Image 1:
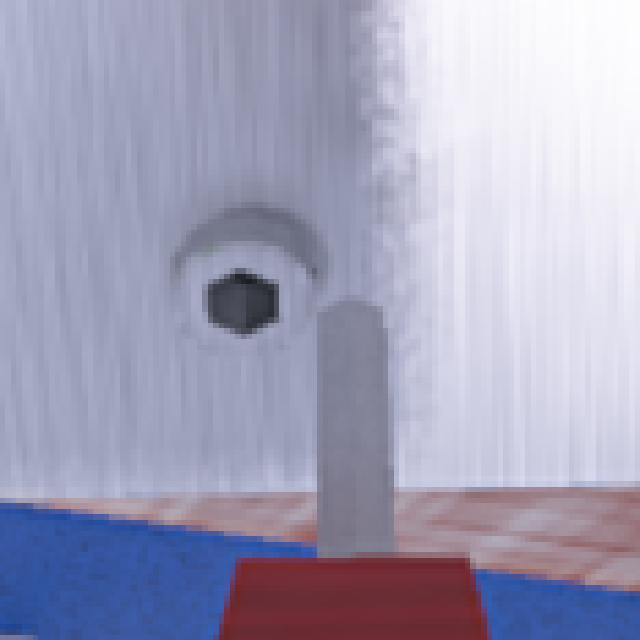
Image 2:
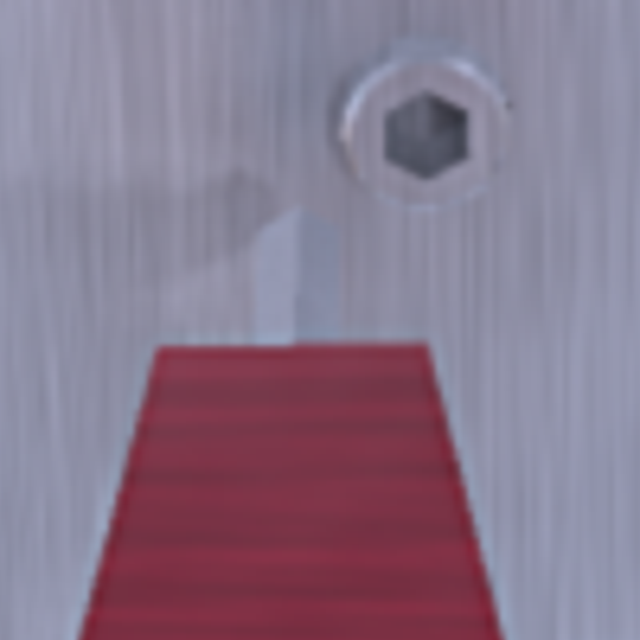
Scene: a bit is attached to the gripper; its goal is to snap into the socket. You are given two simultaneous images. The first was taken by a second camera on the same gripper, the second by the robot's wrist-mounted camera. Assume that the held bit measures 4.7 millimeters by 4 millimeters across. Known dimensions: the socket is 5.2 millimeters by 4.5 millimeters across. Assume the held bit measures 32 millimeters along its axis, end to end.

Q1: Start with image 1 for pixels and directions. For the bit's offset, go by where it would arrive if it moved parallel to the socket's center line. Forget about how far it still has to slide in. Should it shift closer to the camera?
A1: No
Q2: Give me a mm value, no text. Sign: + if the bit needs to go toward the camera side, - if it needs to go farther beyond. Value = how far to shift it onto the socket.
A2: -3.5
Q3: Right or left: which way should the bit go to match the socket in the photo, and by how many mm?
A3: Left, 6.6 mm
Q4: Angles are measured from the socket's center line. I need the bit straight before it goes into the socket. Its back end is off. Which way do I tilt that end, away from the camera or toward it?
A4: Toward the camera.
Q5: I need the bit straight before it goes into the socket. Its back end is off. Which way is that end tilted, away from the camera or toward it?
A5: Away from the camera.
